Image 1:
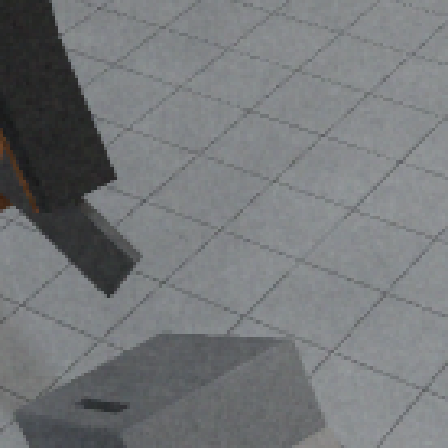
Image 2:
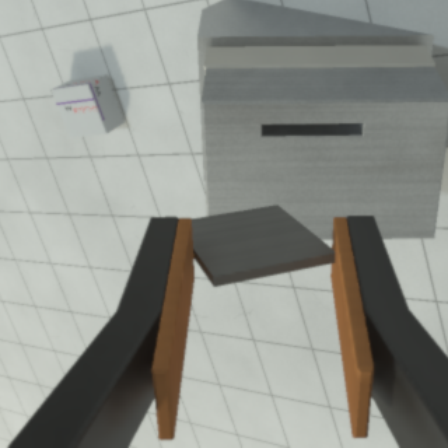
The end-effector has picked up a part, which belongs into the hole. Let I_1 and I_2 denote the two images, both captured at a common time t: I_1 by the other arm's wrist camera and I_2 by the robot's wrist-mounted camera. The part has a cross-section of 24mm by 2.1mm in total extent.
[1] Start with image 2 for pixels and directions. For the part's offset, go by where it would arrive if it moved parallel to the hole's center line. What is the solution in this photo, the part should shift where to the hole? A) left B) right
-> B
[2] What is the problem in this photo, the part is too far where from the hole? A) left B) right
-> A
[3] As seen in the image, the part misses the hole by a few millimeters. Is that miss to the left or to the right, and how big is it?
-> To the left, 21 mm
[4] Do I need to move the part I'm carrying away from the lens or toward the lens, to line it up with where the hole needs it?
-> I need to move it toward the lens.
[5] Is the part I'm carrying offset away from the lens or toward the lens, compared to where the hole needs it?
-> It's offset away from the lens.
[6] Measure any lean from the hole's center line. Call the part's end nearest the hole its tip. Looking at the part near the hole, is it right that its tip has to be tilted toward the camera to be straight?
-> Yes
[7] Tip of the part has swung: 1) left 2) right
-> 1
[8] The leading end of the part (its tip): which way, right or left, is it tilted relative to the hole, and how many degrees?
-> Left, 19°
